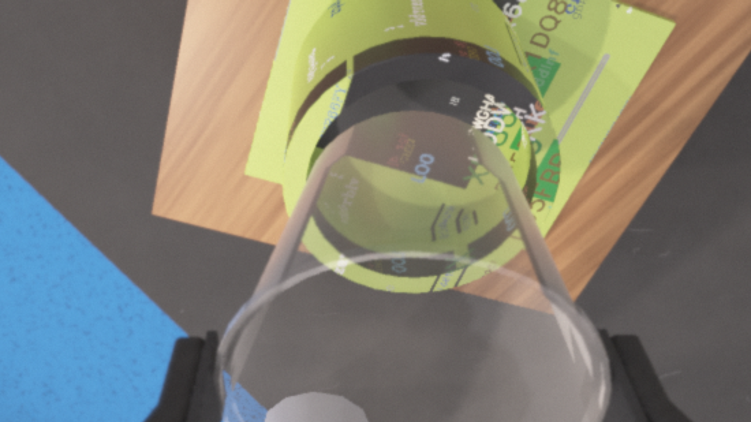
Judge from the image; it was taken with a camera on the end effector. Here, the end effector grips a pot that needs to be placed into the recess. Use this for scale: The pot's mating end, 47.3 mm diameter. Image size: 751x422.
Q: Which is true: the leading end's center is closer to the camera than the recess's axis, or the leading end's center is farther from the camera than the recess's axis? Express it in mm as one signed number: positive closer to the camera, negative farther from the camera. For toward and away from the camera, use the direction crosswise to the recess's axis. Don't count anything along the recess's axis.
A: 13.0

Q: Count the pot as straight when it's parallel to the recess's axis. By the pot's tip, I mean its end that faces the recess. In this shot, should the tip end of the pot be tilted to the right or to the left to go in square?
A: It should be tilted to the left.

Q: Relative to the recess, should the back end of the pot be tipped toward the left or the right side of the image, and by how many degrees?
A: Toward the right side, 4.0 degrees
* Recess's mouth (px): x=420, y=188
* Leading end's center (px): x=410, y=208
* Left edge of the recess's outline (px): x=308, y=205
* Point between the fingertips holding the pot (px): x=404, y=362
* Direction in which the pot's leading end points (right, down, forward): [0.06, -0.71, 0.70]
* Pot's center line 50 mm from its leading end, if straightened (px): x=428, y=370
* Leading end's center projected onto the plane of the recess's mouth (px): x=403, y=146
